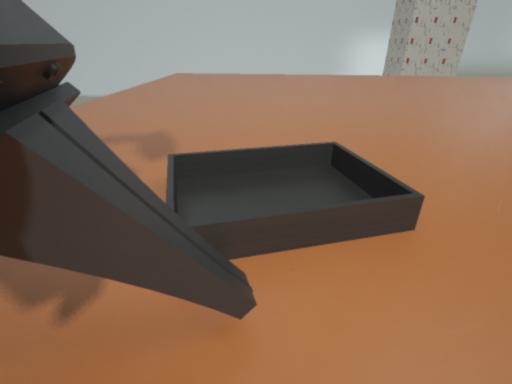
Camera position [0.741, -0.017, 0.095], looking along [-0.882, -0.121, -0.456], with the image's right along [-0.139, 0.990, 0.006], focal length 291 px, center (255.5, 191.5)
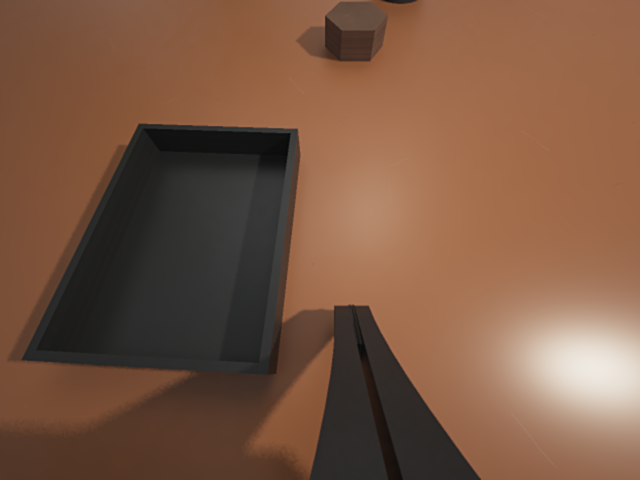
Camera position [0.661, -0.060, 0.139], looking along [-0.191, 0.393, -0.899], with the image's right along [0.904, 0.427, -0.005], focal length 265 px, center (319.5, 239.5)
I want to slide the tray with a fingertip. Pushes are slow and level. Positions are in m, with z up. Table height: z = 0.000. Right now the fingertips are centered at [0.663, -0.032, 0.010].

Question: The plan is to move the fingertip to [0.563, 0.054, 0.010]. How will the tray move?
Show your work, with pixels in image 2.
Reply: The push goes from [350, 311] to [261, 131].
In image 2, it goes mostly up.
The center of mass is at [200, 234].
The push's line passes right of the center of mass.
Pushing up, right of the center of mass, turns it counterclockwise.
Answer: It slides, and turns counterclockwise by about 20° (seen from above).
